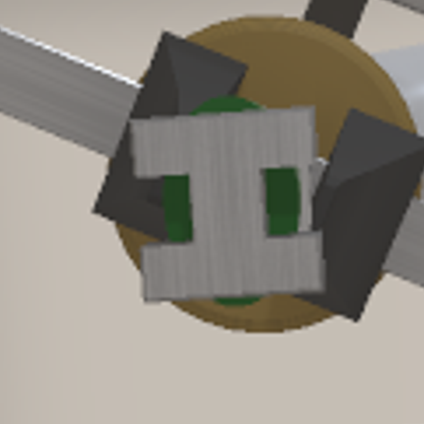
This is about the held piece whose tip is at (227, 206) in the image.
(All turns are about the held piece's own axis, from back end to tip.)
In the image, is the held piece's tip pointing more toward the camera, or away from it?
toward

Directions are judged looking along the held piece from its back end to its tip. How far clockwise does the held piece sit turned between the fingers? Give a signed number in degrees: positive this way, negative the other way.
26
